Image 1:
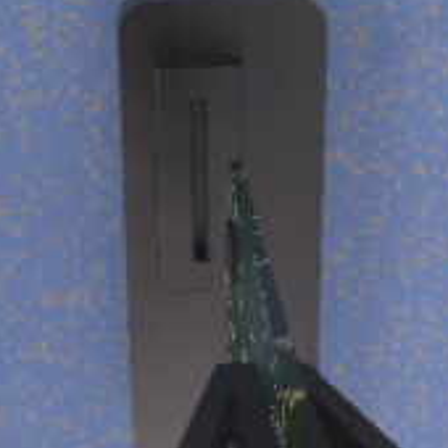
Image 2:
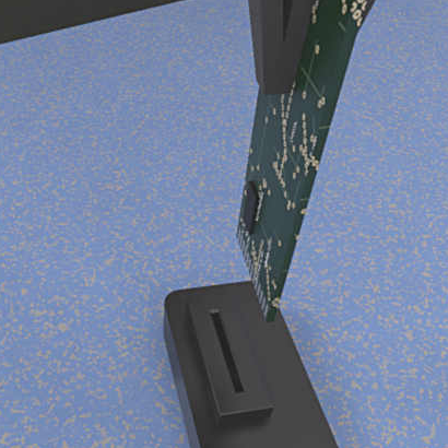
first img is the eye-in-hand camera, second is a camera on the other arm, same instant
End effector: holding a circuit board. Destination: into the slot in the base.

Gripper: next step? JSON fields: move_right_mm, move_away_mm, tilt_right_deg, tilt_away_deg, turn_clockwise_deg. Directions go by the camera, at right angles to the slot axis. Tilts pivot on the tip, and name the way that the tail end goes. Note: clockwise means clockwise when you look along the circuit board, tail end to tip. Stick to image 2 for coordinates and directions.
{"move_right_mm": -2.4, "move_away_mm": 0.2, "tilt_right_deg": 1, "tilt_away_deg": 1, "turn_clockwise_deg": -2}
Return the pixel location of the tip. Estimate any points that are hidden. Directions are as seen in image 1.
(231,250)
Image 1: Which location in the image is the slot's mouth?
(201,182)
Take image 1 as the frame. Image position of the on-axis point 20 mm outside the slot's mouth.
(212,222)
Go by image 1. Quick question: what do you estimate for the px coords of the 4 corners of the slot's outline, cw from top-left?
(194,102), (206,102), (207,258), (196,259)
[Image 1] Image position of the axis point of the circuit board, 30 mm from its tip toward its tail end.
(251,342)
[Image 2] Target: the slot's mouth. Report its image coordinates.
(227,348)
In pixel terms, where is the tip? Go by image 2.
(253,276)
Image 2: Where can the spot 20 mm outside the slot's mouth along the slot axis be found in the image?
(237,300)
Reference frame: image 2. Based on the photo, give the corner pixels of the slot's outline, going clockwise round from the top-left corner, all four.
(211,311), (218,310), (244,389), (237,390)
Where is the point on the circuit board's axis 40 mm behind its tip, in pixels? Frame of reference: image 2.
(290,101)
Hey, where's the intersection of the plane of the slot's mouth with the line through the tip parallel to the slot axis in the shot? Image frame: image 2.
(235,351)
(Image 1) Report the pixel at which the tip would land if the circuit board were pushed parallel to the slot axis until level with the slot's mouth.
(213,189)
